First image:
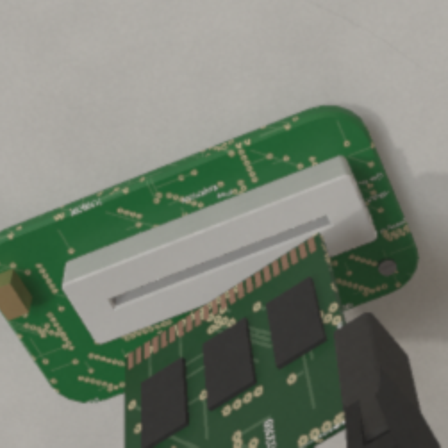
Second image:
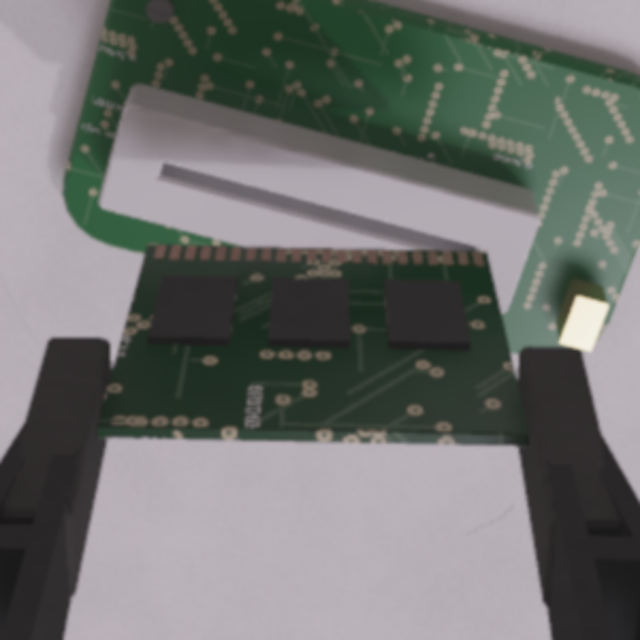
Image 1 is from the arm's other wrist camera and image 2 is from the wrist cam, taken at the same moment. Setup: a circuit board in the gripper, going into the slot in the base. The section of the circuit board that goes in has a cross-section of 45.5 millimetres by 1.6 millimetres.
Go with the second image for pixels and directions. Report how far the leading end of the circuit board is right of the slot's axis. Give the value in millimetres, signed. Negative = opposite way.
0

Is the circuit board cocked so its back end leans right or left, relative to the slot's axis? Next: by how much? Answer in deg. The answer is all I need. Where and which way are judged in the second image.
1° right

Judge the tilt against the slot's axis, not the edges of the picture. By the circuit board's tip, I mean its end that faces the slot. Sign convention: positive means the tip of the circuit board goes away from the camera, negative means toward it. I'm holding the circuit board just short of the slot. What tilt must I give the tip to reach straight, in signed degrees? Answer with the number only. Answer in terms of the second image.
-5

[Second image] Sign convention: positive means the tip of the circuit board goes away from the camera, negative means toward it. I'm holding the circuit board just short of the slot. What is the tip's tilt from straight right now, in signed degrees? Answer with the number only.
5

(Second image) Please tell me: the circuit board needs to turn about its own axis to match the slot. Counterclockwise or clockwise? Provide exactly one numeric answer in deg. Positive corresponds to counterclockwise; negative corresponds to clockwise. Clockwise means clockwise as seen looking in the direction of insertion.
-15
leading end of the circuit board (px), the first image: (221, 297)
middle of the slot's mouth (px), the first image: (219, 262)
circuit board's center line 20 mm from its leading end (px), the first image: (231, 383)
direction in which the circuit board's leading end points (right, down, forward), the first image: [-0.11, -0.47, 0.88]
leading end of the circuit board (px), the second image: (317, 252)
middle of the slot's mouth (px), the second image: (318, 212)
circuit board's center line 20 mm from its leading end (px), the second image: (315, 335)
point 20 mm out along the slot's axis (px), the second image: (313, 297)
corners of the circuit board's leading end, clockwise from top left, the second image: (150, 243), (484, 250), (483, 261), (150, 254)
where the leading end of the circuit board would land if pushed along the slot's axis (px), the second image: (319, 212)
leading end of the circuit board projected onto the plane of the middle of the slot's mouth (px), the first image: (219, 263)

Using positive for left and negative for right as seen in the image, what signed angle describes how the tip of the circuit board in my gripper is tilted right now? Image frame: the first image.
2°
